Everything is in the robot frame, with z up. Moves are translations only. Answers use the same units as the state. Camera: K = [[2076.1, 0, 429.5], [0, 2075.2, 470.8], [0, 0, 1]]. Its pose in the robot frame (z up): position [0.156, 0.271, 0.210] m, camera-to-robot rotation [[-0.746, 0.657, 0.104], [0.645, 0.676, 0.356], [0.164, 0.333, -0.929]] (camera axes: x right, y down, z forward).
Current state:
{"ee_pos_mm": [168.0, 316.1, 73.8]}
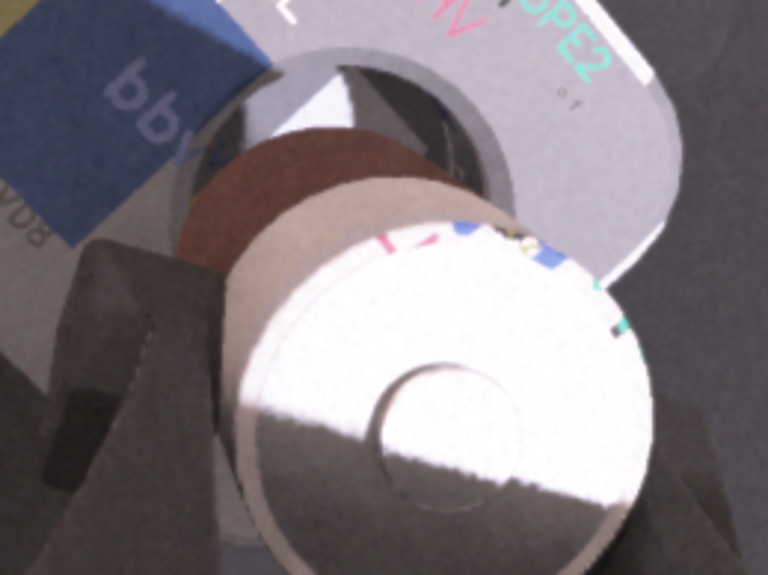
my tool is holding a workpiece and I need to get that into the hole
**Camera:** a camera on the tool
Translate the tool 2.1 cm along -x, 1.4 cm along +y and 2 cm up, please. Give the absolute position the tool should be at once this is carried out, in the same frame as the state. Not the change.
[147.0, 330.1, 93.8]
